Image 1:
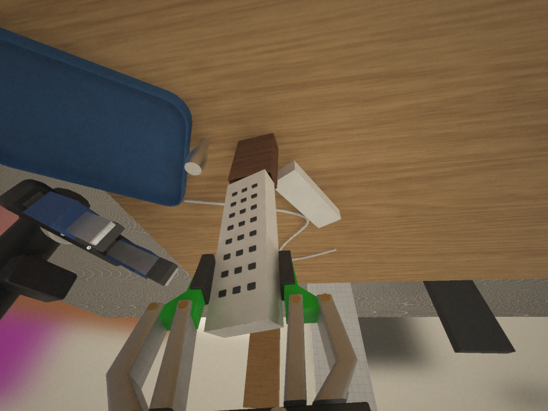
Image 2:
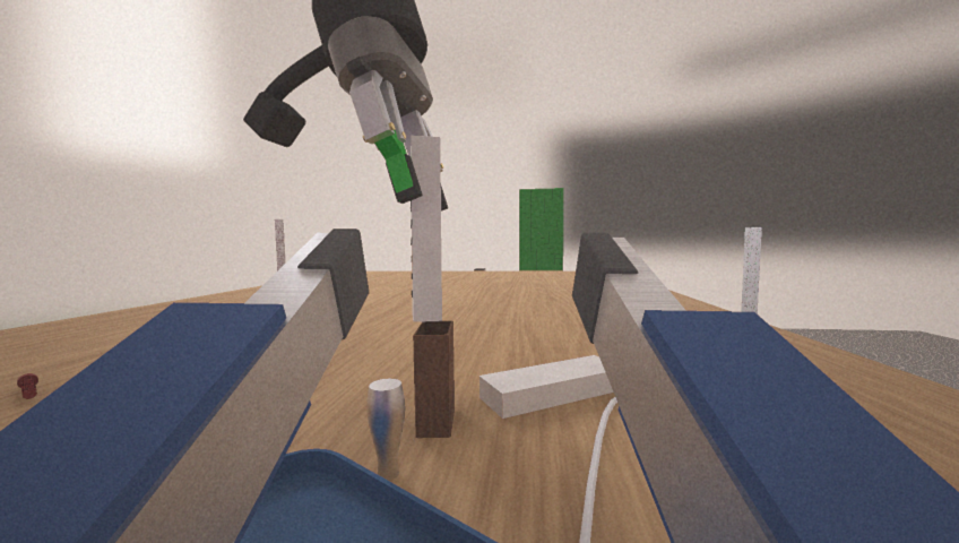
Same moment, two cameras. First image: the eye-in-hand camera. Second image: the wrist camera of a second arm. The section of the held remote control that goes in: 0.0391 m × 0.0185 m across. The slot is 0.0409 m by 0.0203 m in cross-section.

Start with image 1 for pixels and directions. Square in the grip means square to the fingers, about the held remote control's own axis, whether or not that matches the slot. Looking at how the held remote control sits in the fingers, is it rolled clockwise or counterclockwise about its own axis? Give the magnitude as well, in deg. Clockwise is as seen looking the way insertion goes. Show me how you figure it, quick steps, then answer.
Across its leading end, its midline runs from (233, 191) to (269, 176)
Square in the fingers, that would run from (229, 185) to (271, 183)
So it's rolled about 25° counterclockwise
Final answer: 25° counterclockwise
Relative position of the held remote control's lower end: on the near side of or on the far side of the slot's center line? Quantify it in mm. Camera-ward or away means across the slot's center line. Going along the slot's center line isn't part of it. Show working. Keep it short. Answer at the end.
Image 1: leading end at (250, 184), slot at (252, 184)
Image 2: leading end at (426, 317), slot at (434, 327)
Let g be the gap along the axis, d the offset away from image 1's camera, and s the offset to the right in image 1
s ≈ -1.6 mm
In image 1 it looks 0.3 mm out along the axis: 0.68 g + 0.73 d = 0.3
In image 2 it looks 6.8 mm out along the axis: 0.97 g - 0.12 d + 0.19 s = 6.8
Solving: g = 6.6 mm, d = -5.7 mm
Final answer: 5.7 mm to the near side
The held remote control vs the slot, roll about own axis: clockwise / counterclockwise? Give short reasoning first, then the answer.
Across its leading end, its midline runs from (233, 191) to (269, 176)
Matched to the slot, that would run from (231, 189) to (271, 179)
So it's rolled about 11° counterclockwise
Final answer: counterclockwise
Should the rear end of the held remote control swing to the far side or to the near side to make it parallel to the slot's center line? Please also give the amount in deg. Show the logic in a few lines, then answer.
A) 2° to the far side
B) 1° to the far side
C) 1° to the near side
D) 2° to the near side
If it were straight, the held remote control would be seen about 43° from end-on
It's seen about 41° from end-on
Its rear end leans 43 - 41 = 2° to the near side, so its leading end points to the far side
Final answer: A
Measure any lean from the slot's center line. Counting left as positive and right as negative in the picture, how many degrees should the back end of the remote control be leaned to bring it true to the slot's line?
4°
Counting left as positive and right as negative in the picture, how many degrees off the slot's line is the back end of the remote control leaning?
-4°
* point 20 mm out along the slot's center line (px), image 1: (250, 199)
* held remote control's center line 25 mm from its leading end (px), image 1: (250, 203)
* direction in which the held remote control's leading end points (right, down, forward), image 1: [-0.04, -0.73, 0.68]
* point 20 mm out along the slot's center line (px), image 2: (434, 298)
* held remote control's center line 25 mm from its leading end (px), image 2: (425, 281)
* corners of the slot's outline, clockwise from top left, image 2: (424, 321), (451, 320), (446, 334), (415, 334)
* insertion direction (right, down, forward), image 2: [0.01, 1.00, 0.08]
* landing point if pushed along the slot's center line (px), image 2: (426, 327)
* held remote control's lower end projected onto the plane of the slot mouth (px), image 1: (251, 179)
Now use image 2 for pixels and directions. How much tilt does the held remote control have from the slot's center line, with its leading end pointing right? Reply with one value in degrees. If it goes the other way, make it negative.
-1
